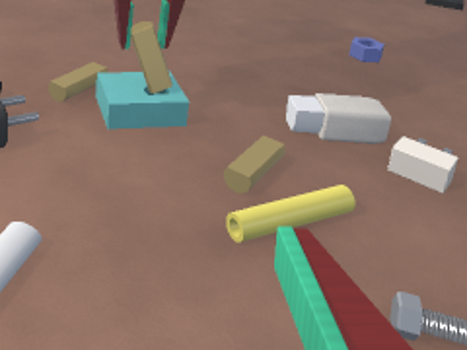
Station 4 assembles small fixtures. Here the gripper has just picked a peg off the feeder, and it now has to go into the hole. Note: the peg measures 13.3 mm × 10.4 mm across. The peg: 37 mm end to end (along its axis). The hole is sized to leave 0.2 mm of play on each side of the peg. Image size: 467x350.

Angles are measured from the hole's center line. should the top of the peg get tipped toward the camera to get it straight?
no

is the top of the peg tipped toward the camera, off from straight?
yes

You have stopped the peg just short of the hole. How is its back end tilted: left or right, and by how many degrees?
Left, 21°

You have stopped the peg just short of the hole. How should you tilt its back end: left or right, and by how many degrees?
Right, 21°

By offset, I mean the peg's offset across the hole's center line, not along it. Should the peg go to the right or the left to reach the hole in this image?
The left

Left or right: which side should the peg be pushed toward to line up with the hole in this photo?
left
